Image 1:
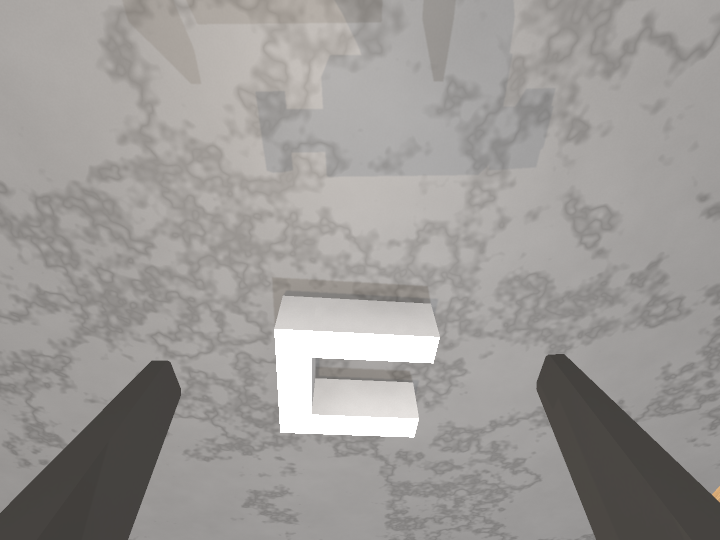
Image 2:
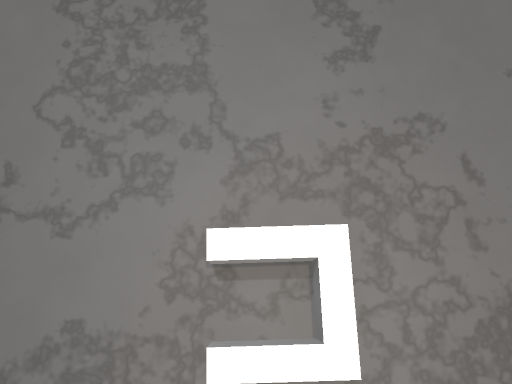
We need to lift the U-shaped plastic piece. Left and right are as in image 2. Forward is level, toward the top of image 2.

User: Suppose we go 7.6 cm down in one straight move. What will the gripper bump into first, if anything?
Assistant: Nothing
